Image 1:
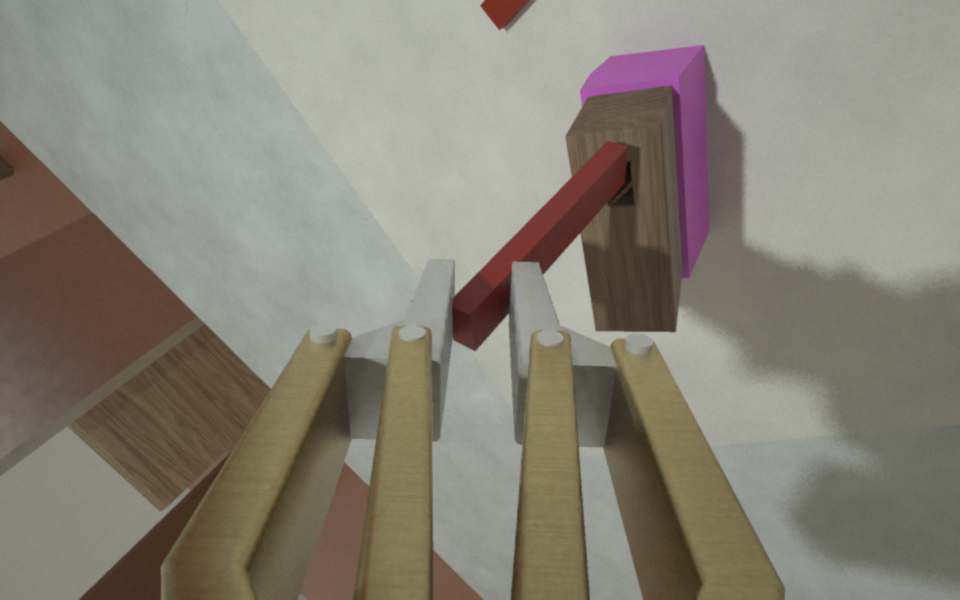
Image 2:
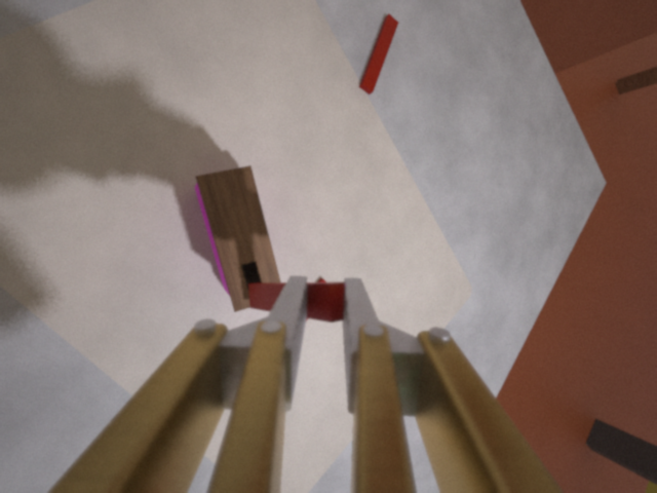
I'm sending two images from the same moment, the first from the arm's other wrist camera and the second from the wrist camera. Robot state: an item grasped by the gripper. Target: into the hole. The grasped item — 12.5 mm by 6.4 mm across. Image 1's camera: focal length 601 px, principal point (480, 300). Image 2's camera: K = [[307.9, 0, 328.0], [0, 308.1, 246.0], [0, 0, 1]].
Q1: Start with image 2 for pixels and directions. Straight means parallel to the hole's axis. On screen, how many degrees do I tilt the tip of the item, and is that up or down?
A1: 11°, up
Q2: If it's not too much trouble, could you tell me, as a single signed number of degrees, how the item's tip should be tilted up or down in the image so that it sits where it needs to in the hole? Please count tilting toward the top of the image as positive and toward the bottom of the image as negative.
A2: +11°
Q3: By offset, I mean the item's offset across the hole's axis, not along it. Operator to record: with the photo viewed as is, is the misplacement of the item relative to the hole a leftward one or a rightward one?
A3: Rightward
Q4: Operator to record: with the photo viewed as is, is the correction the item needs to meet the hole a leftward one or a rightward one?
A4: Leftward
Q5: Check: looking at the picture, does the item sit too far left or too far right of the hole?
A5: Too far right
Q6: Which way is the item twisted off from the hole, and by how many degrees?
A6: Clockwise, 14°
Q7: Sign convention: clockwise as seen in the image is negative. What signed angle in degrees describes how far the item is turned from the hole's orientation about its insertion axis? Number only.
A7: -14
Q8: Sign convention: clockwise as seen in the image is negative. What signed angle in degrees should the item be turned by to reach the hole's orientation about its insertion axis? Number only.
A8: 14
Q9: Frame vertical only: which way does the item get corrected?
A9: Toward the top
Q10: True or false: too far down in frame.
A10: True
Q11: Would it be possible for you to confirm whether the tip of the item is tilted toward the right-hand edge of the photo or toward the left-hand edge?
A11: It is tilted toward the left-hand edge.
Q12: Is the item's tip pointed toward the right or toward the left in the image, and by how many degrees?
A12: Toward the left, 18°
